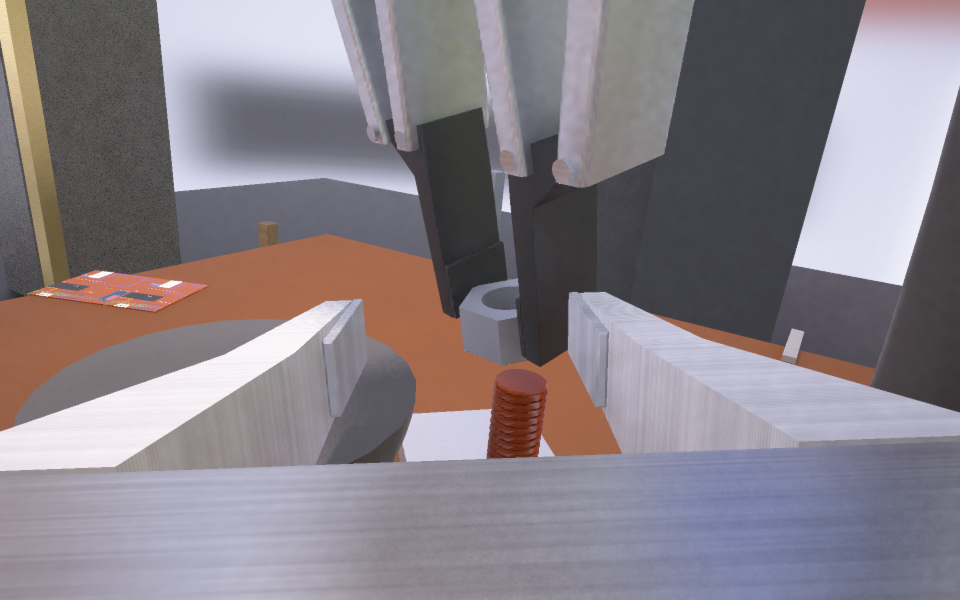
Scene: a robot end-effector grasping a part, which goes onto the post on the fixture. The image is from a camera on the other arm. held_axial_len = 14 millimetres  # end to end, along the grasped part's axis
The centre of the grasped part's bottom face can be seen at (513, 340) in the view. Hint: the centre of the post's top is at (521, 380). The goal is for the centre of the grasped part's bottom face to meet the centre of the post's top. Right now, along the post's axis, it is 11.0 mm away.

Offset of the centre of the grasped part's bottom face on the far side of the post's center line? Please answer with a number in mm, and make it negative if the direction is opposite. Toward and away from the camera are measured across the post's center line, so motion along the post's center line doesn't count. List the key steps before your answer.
Lower end at (513, 340), post at (521, 380)
Gap along the axis ≈ 11.0 mm
Pushed straight on, it lands at (509, 374)
Its miss has a component of 3.8 px away from the camera
Scale that way ≈ 1.55 px/mm
Offset = 3.8 / 1.55 = 2.5 mm
So: 2.5
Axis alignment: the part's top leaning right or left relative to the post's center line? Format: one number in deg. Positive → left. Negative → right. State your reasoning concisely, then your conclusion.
Lower end at (513, 340)
10 mm back along its center line: (511, 309)
If it were straight, that would be at (517, 308)
The difference has a component of 5.8 px left
At about 3.54 px/mm, that's 5.8 / 3.54 = 1.6 mm
Its top leans asin(1.6 / 10) = 9° that way, so its lower end points right
So: 9
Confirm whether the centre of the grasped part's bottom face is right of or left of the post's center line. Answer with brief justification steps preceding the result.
Lower end at (513, 340), post at (521, 380)
Gap along the axis ≈ 11.0 mm
Pushed straight on, it lands at (509, 374)
Its miss has a component of 12.6 px left
Scale that way ≈ 3.42 px/mm
Offset = 12.6 / 3.42 = 3.7 mm
So: Left
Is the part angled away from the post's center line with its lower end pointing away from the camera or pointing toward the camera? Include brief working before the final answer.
Lower end at (513, 340)
10 mm back along its center line: (511, 309)
If it were straight, that would be at (517, 308)
The difference has a component of 1.1 px toward the camera
At about 1.2 px/mm, that's 1.1 / 1.2 = 0.9 mm
Its top leans asin(0.9 / 10) = 5° that way, so its lower end points away from the camera
So: Away
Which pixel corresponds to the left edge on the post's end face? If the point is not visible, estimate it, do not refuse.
(496, 376)
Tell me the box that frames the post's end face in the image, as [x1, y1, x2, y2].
[497, 368, 546, 392]
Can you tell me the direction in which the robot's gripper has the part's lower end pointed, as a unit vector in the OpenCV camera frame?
[0.09, 0.91, 0.40]
